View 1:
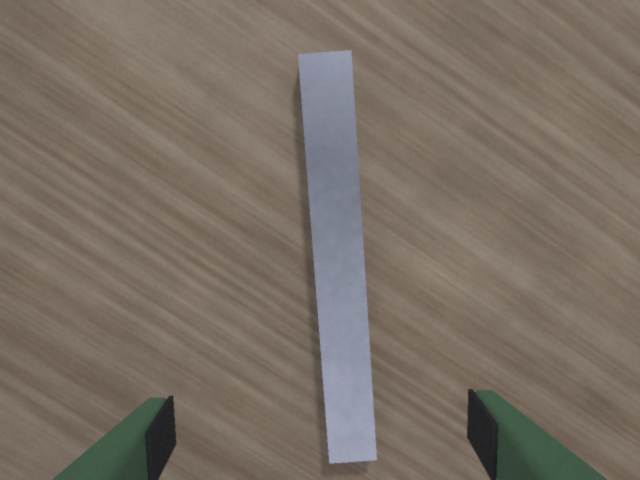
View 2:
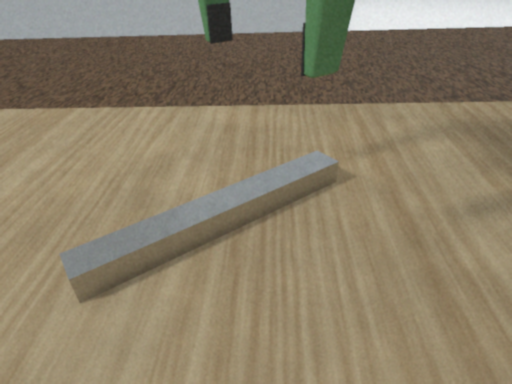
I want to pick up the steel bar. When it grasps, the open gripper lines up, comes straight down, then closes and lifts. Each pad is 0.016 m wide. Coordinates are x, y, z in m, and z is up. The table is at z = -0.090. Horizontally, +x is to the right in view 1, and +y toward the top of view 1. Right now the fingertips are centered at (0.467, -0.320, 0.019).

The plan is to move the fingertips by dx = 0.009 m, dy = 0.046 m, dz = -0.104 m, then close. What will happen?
It's held firmly, and lifts cleanly.
